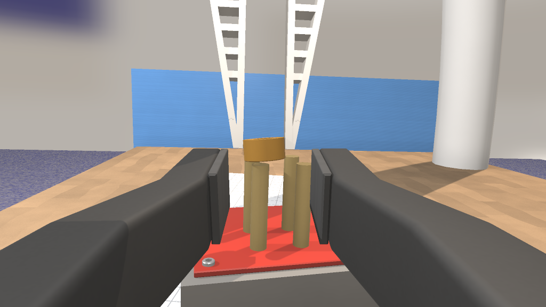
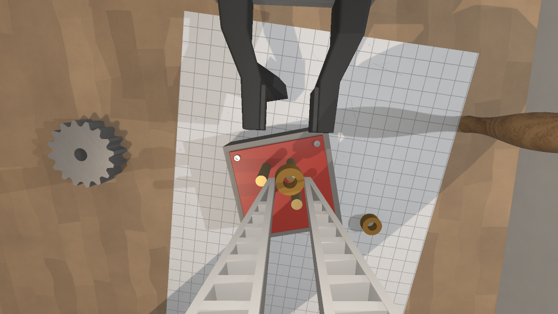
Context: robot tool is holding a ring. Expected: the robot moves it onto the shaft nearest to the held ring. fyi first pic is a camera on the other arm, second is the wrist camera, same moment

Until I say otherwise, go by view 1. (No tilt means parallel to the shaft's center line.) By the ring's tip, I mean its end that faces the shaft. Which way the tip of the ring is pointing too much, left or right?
It points too much to the right.

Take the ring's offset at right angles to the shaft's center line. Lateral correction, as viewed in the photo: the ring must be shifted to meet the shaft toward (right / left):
Left

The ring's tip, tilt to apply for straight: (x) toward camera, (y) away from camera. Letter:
y

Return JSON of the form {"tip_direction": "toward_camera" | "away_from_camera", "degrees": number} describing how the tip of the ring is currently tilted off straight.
{"tip_direction": "toward_camera", "degrees": 4}

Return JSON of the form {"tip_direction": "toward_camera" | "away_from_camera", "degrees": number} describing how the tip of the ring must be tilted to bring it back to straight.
{"tip_direction": "away_from_camera", "degrees": 4}
